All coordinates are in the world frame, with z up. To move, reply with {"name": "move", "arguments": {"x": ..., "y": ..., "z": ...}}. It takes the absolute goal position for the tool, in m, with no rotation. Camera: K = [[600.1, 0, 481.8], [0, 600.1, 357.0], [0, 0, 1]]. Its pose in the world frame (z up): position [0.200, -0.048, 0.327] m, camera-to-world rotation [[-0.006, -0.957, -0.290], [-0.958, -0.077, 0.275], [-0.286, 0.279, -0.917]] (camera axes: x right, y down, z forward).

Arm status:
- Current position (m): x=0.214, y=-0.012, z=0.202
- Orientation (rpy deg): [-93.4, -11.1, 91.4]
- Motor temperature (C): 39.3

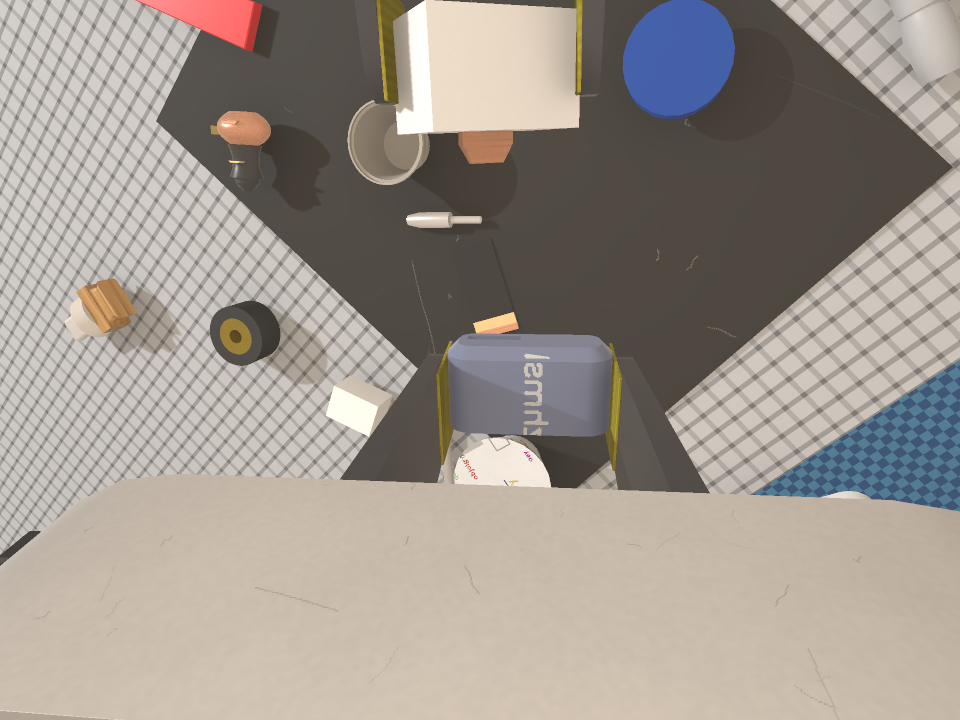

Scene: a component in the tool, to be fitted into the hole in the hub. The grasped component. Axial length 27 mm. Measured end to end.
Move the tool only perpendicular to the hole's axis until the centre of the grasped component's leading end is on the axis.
{"name": "move", "arguments": {"x": 0.214, "y": -0.014, "z": 0.203}}

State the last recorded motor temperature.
39.3 C

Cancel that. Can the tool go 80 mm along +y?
{"name": "move", "arguments": {"x": 0.214, "y": 0.068, "z": 0.202}}
